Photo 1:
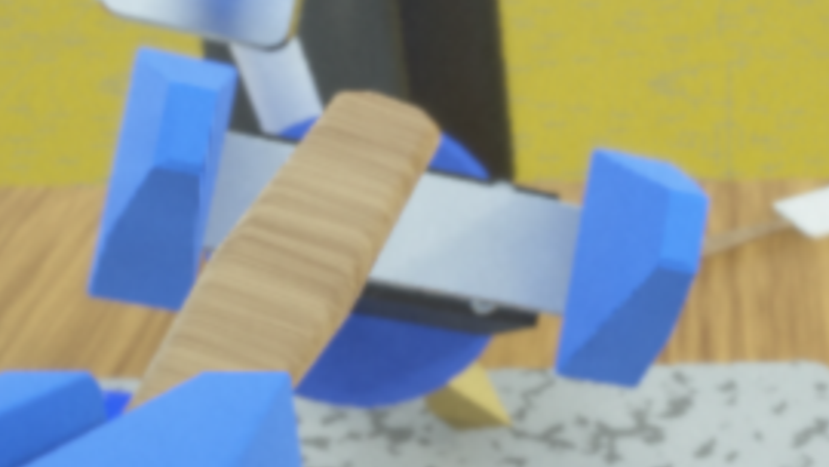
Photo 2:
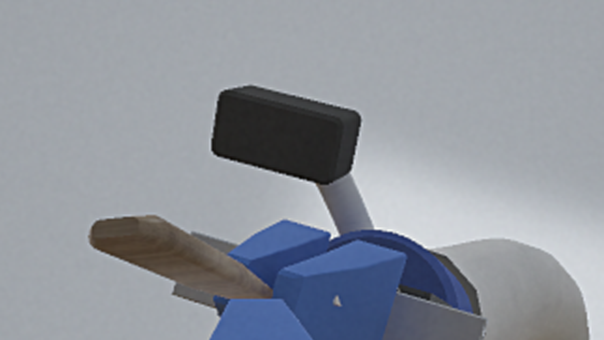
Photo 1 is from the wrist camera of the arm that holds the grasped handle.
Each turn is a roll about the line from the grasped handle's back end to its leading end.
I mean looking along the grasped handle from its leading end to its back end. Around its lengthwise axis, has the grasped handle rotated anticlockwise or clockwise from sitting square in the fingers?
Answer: Anticlockwise

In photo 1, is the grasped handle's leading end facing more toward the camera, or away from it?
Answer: Away
